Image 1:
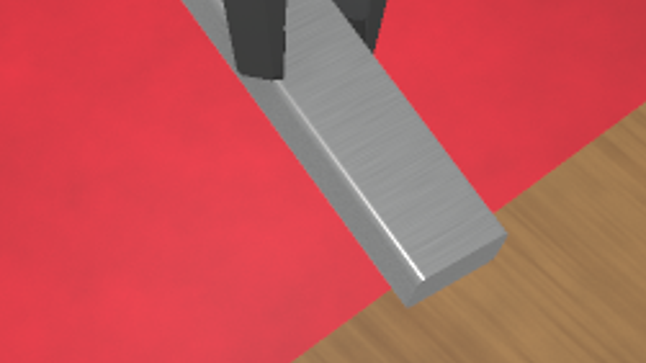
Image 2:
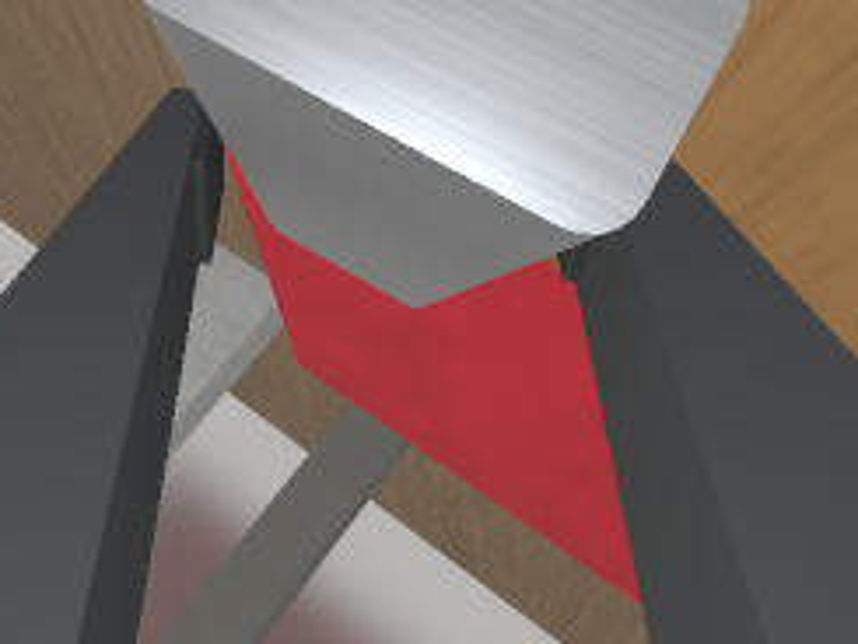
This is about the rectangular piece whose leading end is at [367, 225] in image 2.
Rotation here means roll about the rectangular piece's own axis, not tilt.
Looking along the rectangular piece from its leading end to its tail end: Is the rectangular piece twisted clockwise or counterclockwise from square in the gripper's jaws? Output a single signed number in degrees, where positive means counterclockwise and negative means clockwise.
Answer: +27

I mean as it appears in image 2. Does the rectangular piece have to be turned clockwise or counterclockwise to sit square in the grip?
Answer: Counterclockwise

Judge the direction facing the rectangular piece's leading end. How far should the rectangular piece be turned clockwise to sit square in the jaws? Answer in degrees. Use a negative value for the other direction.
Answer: +27

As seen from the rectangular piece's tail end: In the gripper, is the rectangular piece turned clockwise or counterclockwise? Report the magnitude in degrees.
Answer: 27 deg clockwise
